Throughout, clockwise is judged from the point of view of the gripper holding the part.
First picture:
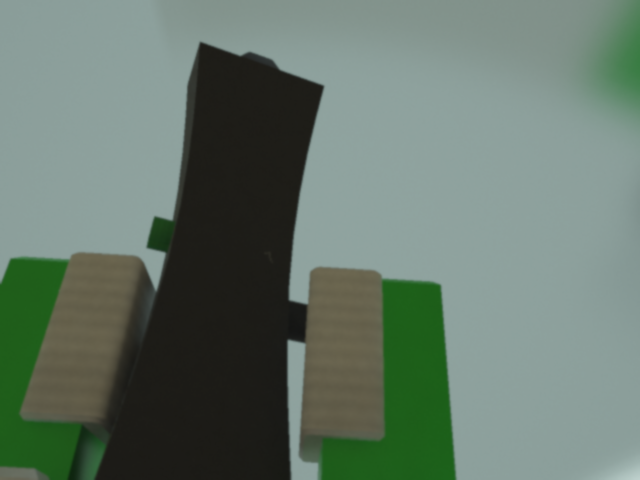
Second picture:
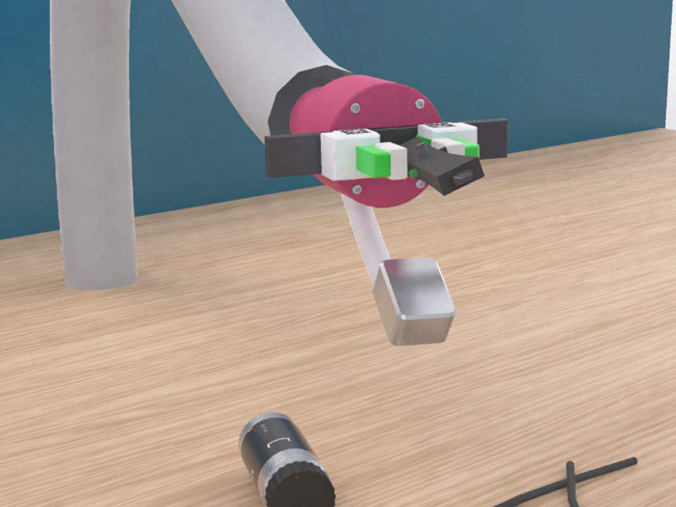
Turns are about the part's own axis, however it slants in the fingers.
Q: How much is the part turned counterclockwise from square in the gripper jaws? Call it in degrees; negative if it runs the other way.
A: -20

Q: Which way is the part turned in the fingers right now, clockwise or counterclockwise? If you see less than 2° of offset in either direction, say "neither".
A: clockwise
